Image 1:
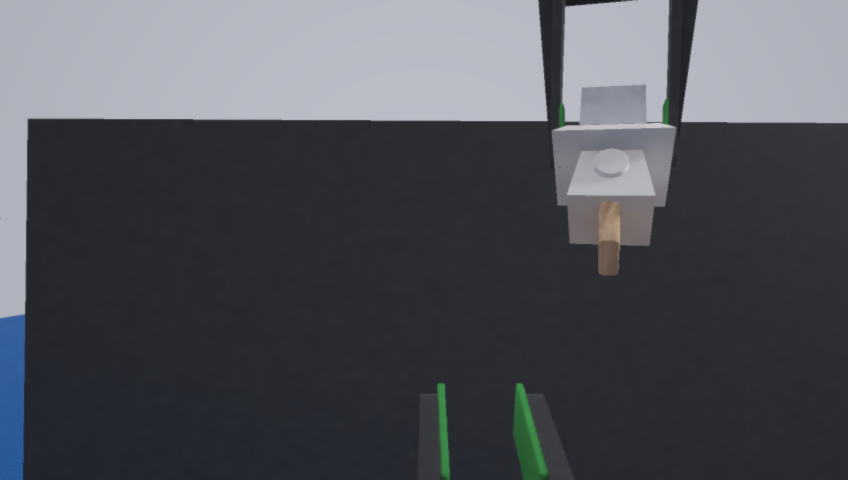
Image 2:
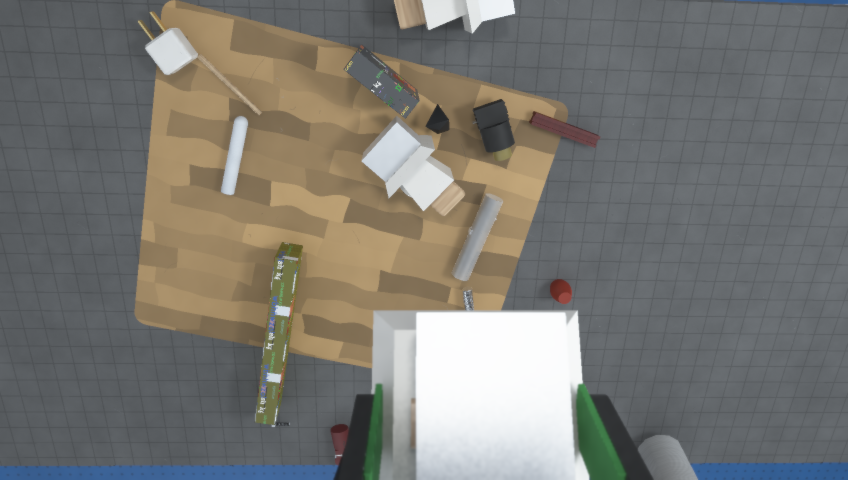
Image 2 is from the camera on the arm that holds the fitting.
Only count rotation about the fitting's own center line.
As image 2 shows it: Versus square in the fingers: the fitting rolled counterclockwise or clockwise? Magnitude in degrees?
0.0°

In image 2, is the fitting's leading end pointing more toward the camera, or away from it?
Away
